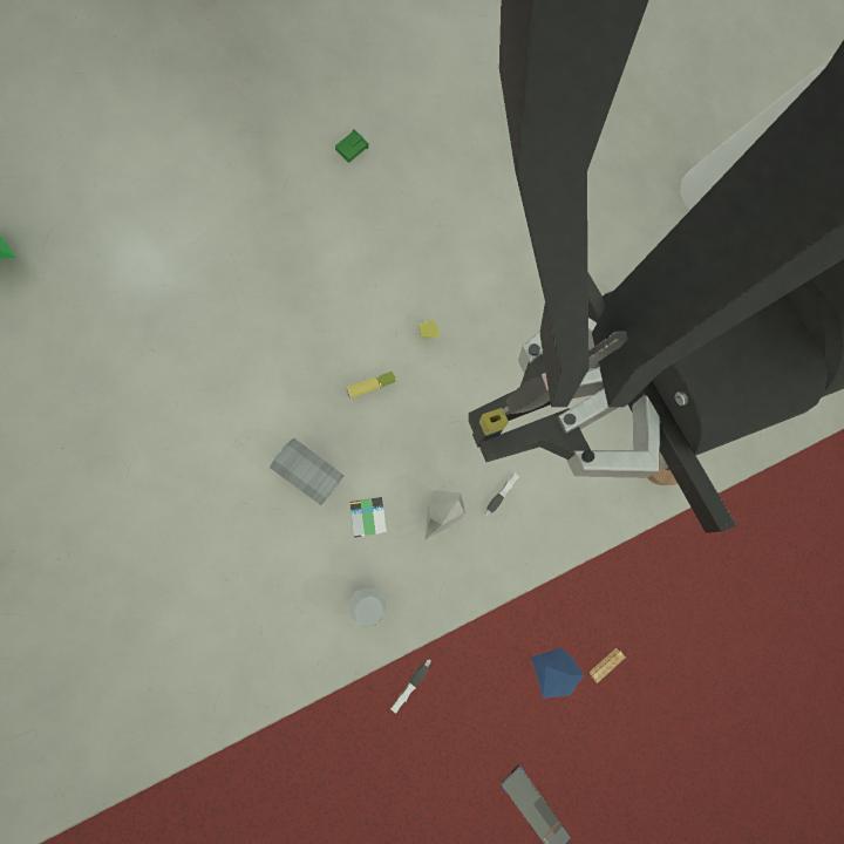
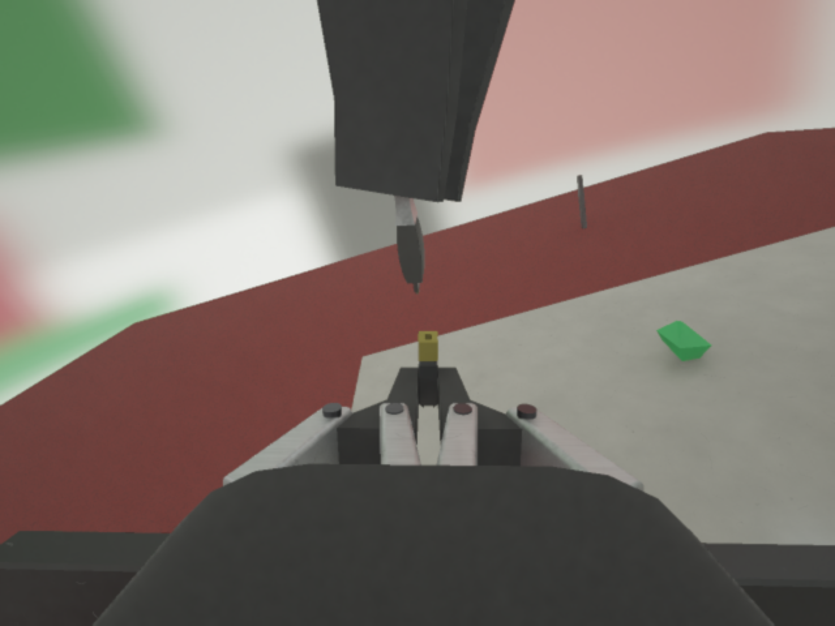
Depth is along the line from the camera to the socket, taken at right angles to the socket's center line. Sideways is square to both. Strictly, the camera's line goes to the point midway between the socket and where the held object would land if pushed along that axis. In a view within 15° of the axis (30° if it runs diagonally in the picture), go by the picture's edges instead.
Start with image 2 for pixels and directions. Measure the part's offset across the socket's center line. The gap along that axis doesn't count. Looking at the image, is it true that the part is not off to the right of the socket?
Yes
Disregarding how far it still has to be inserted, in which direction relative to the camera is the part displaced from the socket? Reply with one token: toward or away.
away
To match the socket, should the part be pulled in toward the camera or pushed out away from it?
Pulled in
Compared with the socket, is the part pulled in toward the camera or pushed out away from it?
Pushed out
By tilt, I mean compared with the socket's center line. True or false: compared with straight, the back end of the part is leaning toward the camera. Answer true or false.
true
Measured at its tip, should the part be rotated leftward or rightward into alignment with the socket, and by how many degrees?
Leftward, 6°
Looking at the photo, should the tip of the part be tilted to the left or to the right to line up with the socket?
To the left.
